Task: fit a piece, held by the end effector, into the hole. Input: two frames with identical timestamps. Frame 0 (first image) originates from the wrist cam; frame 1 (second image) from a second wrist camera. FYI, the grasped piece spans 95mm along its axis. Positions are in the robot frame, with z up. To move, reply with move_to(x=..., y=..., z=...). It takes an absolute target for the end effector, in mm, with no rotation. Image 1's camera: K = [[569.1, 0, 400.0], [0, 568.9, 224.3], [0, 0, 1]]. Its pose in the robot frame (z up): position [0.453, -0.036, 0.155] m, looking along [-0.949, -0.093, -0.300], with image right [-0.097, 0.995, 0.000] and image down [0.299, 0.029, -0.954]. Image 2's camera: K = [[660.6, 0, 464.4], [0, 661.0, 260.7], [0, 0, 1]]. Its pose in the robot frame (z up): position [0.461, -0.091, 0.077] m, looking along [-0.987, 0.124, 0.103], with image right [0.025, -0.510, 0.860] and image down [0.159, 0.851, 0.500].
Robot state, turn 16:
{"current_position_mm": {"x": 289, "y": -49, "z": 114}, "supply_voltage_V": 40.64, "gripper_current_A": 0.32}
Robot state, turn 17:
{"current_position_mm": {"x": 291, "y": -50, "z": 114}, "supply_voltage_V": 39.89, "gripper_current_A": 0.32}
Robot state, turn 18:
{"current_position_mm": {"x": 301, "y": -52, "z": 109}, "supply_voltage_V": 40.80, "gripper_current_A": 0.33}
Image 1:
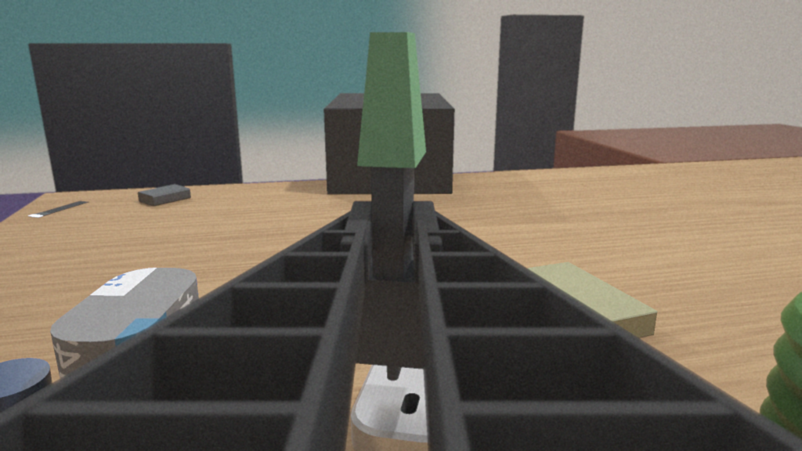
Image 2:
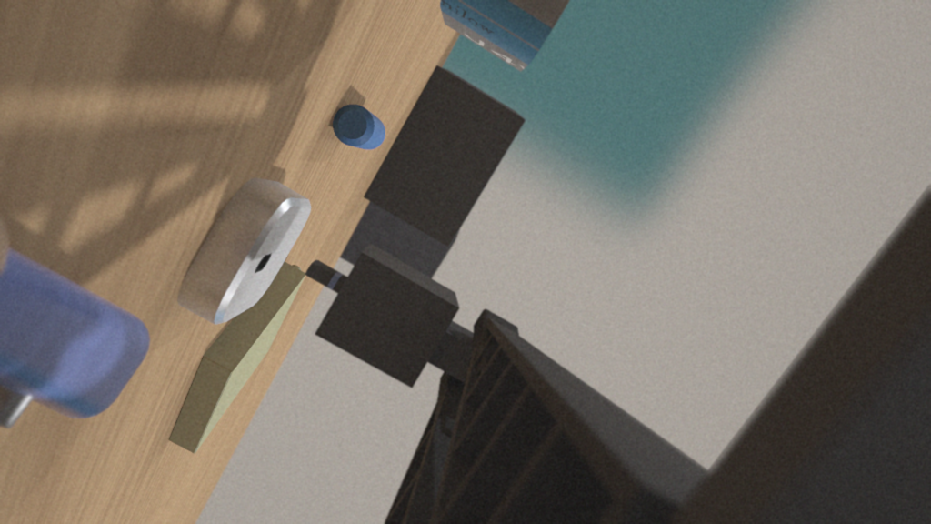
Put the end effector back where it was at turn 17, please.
move_to(x=291, y=-50, z=114)
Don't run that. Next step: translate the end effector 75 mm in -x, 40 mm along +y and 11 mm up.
move_to(x=226, y=-12, z=120)
